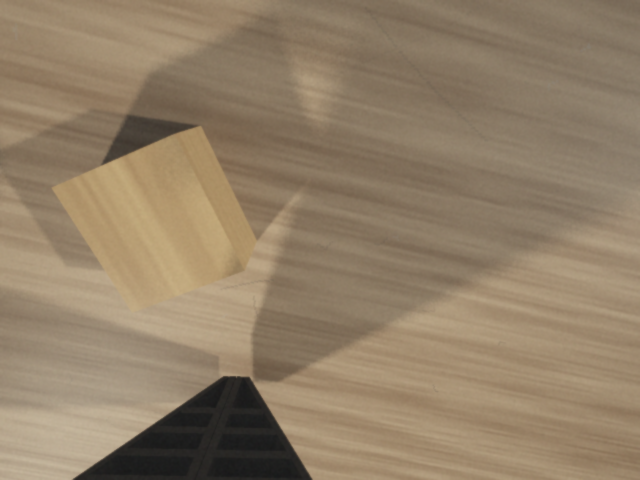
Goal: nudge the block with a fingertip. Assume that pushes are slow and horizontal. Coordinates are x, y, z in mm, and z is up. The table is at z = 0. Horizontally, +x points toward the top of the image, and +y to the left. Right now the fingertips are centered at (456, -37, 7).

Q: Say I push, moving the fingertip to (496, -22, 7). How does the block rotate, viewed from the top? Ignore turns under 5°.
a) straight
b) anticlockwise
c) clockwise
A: c
